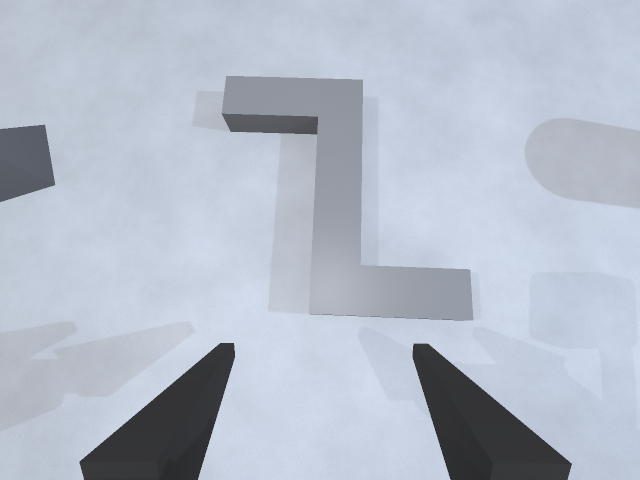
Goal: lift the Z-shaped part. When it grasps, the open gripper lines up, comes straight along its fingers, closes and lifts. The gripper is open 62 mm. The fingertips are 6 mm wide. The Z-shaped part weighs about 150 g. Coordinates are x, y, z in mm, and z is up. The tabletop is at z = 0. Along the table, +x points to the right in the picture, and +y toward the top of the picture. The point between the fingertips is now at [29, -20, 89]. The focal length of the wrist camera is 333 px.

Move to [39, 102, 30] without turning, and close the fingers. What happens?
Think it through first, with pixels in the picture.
Open fingertips: [287, 129] and [390, 129]
Their height above the table: 30 mm
Way in: clear.
Between the pads: nothing. They close 8 mm short of it.
Answer: The fingers miss it, and close on air.

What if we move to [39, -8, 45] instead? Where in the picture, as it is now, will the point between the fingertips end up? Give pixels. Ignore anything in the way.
[343, 315]

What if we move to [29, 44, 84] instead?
[323, 183]

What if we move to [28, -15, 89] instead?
[321, 336]
